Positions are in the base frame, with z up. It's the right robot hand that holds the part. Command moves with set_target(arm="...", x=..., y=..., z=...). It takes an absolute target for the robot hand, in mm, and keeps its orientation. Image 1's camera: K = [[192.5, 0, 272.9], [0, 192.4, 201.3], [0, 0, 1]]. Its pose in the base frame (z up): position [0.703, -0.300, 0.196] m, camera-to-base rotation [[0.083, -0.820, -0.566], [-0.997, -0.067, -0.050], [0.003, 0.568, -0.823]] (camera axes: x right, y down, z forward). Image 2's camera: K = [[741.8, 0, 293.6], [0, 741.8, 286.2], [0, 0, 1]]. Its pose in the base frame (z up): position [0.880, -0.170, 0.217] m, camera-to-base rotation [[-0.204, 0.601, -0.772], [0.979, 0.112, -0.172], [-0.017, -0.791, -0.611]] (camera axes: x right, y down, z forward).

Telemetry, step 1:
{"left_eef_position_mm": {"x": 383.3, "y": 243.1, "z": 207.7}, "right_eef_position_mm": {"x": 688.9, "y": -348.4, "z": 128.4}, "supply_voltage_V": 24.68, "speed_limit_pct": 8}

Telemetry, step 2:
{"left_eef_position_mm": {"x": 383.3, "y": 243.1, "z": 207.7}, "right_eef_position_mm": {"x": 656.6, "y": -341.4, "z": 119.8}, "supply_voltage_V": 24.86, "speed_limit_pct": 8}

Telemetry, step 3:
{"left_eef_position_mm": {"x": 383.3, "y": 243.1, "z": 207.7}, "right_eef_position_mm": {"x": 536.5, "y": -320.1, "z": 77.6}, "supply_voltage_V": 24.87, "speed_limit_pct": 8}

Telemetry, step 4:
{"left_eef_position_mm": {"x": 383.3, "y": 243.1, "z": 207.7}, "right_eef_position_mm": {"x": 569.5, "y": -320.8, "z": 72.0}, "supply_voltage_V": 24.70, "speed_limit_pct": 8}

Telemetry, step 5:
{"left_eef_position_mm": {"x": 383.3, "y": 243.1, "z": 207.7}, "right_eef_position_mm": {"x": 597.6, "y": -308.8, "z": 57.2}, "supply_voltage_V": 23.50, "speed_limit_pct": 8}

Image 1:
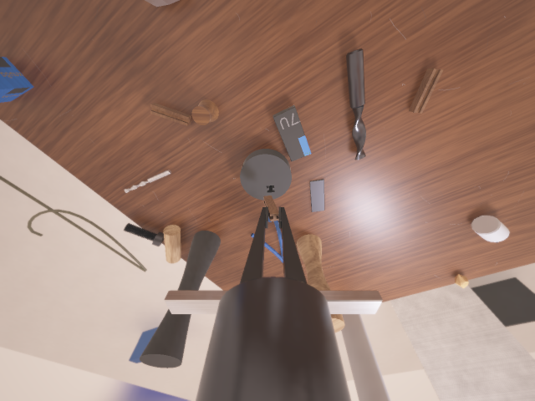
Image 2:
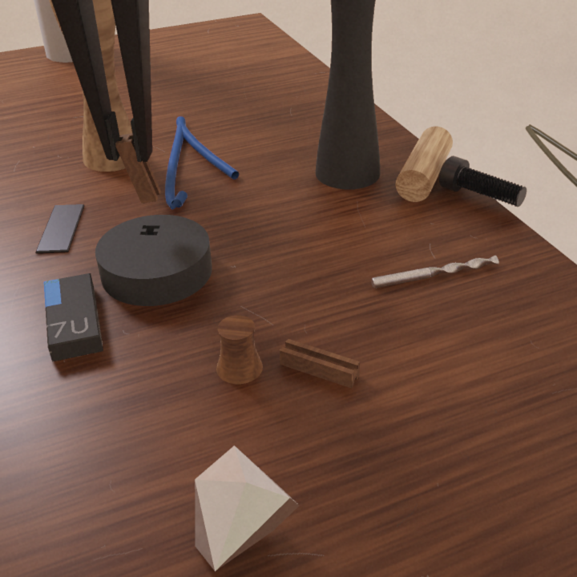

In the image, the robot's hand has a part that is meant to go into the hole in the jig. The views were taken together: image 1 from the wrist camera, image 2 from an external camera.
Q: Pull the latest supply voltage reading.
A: 23.50 V
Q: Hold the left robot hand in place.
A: set_target(arm="left", x=383.3, y=243.1, z=207.7)
